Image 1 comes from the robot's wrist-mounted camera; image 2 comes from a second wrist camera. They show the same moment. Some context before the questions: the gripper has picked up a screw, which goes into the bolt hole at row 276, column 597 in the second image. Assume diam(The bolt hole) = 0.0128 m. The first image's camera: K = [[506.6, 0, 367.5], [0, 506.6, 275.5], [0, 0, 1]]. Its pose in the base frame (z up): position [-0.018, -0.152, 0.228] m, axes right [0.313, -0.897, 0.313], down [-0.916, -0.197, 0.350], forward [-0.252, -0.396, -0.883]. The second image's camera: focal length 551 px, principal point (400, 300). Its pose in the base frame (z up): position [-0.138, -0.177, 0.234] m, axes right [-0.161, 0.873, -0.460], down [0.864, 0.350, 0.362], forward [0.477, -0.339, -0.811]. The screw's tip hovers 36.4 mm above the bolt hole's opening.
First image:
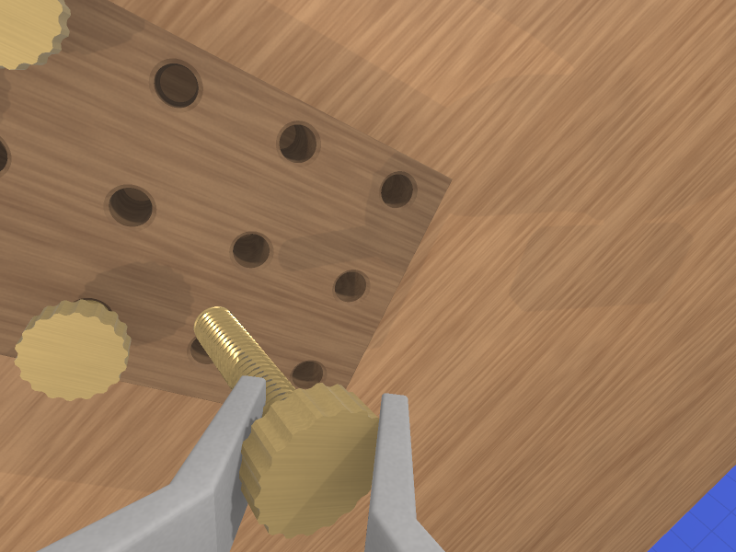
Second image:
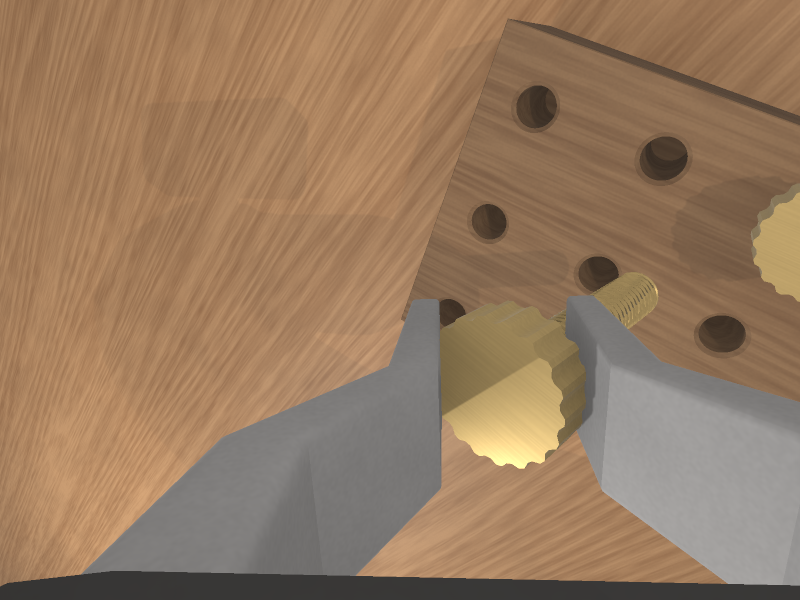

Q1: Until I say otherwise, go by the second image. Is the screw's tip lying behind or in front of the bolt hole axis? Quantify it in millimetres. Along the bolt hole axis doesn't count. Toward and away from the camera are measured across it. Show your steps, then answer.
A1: The second image: tip at (635, 293), bolt hole at (597, 276)
The first image: tip at (213, 324), bolt hole at (251, 252)
Let g be the gap along the axis, d the offset away from the second image's camera, and s the offset to the right in the second image
s ≈ 11.5 mm
In the second image it looks 0.1 mm out along the axis: 0.36 g + 0.93 d - 0.08 s = 0.1
In the first image it looks 16.0 mm out along the axis: 0.33 g - 0.78 d - 0.53 s = 16.0
Solving: g = 36.3 mm, d = -13.0 mm
Final answer: 13.0 mm in front
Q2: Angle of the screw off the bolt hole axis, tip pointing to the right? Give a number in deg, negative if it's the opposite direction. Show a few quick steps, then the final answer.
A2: Tip at (635, 293)
50 mm back along its center line: (535, 362)
If it were straight, that would be at (605, 389)
The difference has a component of 75.2 px to the left
At about 5.55 px/mm, that's 75.2 / 5.55 = 13.5 mm
Its rear end leans asin(13.5 / 50) = 16° that way, so its tip points to the right
Final answer: 16
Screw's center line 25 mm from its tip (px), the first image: (246, 367)
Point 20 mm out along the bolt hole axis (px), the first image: (258, 271)
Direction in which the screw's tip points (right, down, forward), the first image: [-0.55, -0.37, 0.75]
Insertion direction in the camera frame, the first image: [-0.31, -0.35, 0.88]
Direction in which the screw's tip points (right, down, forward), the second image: [0.68, -0.28, 0.67]
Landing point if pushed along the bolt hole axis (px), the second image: (649, 252)
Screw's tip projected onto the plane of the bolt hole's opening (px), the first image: (209, 278)
